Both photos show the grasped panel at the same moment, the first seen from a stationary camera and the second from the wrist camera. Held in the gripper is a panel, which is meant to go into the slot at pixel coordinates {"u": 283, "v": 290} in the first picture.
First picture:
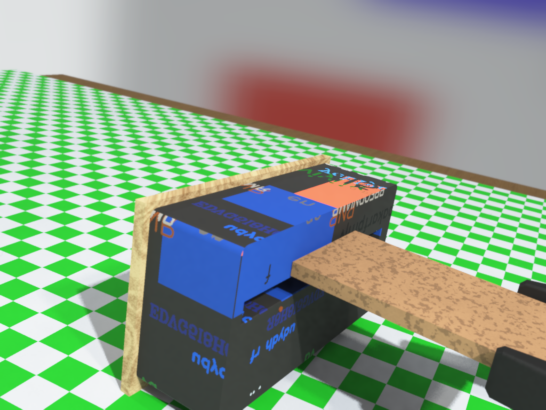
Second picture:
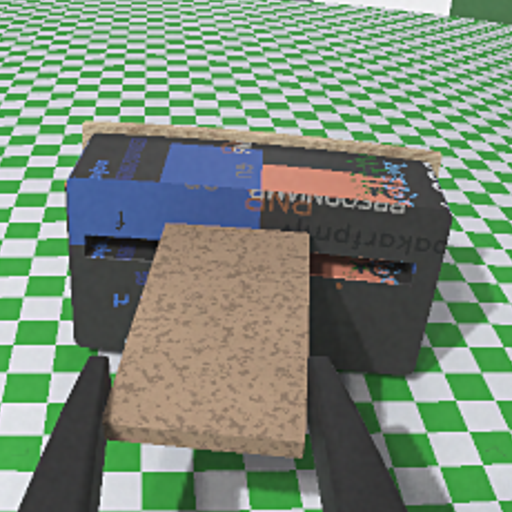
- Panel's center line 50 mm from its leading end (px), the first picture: [451, 304]
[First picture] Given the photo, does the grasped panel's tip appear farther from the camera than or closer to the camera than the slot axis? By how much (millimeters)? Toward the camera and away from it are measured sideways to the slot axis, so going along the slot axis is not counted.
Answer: Farther, 18 mm
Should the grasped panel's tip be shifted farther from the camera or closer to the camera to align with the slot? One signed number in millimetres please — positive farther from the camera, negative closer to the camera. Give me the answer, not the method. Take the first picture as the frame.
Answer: -18
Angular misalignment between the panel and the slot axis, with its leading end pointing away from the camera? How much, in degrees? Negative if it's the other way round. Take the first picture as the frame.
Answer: 2
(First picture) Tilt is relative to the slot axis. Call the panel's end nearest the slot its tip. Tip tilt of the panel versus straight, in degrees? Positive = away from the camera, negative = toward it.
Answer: +2°
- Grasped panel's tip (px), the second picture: [237, 235]
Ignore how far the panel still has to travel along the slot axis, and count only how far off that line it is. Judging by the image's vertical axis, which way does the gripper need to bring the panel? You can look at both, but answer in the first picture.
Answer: Down
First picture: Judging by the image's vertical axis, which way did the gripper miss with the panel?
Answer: Up
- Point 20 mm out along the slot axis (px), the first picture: [333, 313]
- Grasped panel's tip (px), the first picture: [324, 251]
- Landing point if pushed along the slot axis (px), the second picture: [237, 233]
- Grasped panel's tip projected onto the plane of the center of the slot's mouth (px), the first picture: [322, 250]
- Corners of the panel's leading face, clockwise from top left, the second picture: [165, 222], [309, 233], [308, 248], [166, 237]
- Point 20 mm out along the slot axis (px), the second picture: [148, 284]
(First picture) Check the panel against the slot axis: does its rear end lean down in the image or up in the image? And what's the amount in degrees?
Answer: Down, 2°
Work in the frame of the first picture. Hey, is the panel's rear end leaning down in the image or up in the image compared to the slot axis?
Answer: Down
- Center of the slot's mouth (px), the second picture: [157, 251]
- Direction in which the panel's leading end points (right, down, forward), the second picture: [0.13, -0.64, 0.75]
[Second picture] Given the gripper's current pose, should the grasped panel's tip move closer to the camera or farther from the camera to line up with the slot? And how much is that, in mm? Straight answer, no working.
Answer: Farther, 11 mm
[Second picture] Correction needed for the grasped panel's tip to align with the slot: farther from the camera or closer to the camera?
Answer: Farther
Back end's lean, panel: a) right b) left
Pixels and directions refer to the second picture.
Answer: b
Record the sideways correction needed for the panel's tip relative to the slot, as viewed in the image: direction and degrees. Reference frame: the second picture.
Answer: Left, 2°
